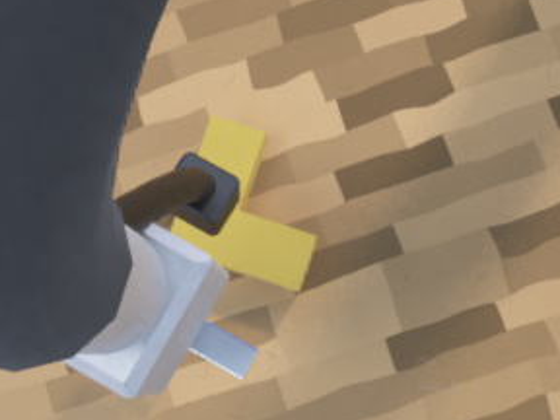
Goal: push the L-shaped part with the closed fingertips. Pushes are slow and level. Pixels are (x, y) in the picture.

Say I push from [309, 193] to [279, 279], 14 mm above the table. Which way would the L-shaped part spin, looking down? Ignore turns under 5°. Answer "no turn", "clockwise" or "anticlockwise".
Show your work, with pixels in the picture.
In the picture, it goes mostly down.
The center of mass is at [236, 214].
The push's line passes right of the center of mass.
Pushing down, right of the center of mass, turns it clockwise.
Answer: clockwise
